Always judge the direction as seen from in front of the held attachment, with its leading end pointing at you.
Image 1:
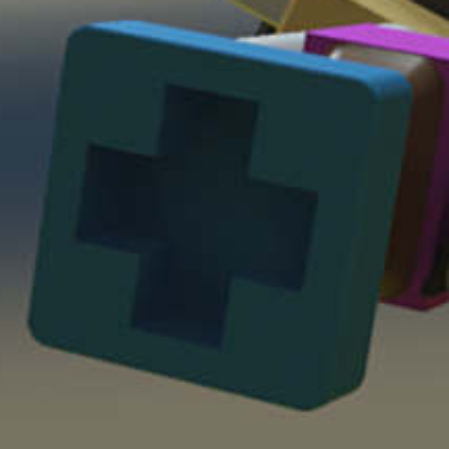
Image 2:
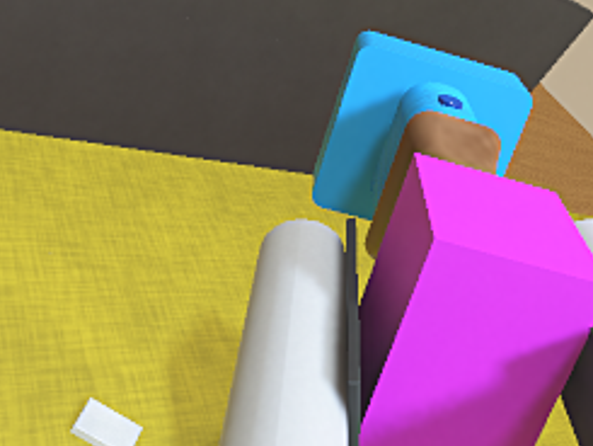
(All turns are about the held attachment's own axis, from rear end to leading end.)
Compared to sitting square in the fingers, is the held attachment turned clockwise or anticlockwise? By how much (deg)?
17° anticlockwise
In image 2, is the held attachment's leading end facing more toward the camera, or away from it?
away
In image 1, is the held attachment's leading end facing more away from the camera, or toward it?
toward
